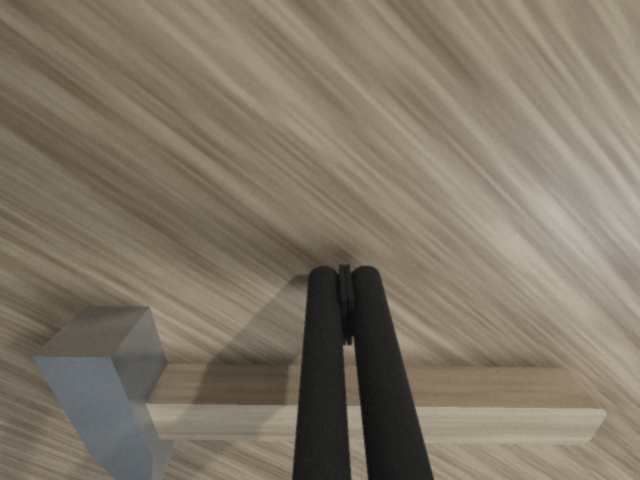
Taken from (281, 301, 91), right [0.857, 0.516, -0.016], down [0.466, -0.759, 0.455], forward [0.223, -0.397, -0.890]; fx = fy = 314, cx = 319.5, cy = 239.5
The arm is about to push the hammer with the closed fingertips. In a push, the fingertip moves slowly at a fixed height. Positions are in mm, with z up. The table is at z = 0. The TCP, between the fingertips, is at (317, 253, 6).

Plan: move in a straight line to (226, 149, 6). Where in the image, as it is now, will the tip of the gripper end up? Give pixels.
(2, 370)

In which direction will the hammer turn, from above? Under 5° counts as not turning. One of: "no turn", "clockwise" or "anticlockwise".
anticlockwise
